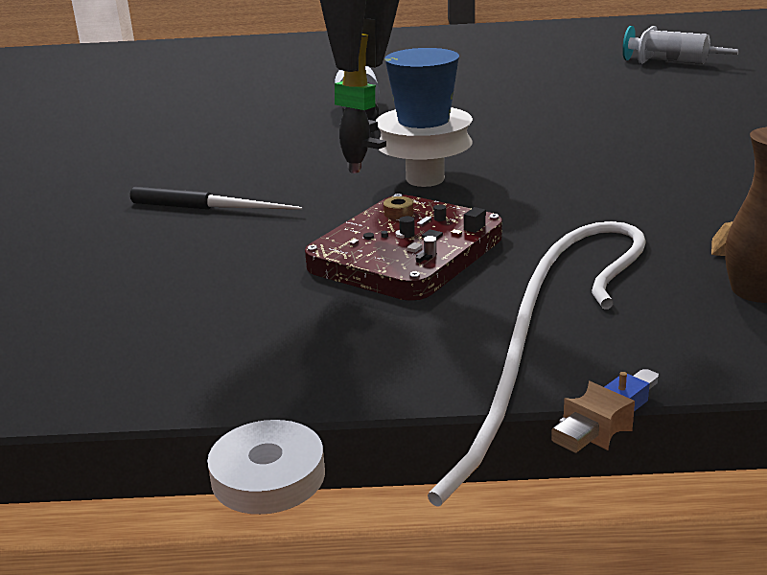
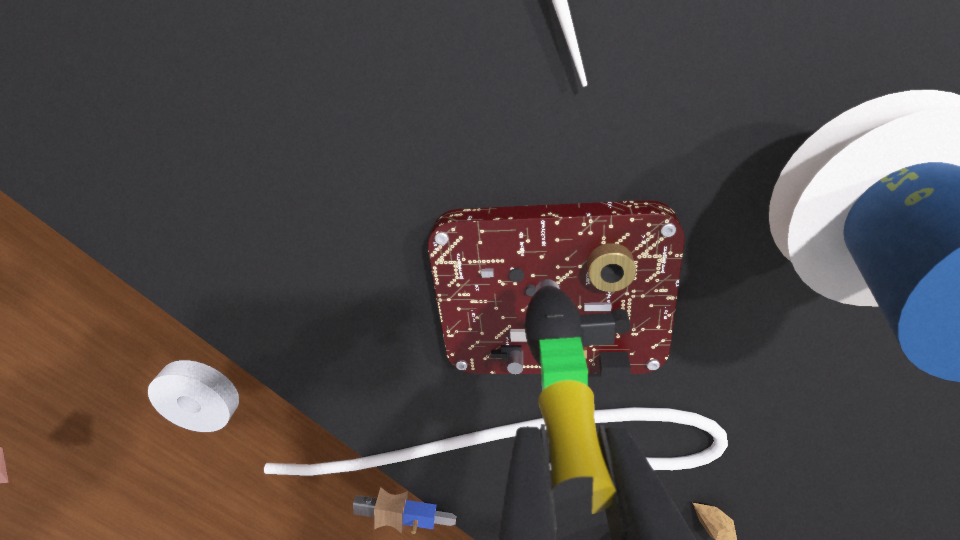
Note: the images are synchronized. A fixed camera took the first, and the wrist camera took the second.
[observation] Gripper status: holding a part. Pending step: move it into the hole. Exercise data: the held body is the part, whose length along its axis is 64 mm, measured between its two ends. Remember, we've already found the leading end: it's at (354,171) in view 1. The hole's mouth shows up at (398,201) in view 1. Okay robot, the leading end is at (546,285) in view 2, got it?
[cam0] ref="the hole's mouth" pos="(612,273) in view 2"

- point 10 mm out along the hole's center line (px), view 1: (397,182)
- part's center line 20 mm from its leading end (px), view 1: (354,130)
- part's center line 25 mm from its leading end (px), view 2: (556,346)
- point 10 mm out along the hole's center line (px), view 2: (615,291)
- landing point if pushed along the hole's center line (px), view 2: (546,247)
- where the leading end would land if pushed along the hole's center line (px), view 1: (357,212)

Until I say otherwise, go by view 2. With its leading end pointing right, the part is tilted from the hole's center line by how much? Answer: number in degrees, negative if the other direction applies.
-5

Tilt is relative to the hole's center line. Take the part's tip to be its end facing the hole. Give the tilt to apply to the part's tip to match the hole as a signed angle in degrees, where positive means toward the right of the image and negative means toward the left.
+5°

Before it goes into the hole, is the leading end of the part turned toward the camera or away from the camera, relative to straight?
toward

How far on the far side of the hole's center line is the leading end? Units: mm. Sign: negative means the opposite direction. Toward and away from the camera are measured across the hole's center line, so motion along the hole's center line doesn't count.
-12.4

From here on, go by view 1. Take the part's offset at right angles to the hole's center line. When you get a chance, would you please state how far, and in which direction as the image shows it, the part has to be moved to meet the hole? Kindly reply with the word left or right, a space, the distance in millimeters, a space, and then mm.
right 20.5 mm

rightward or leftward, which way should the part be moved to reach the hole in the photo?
rightward
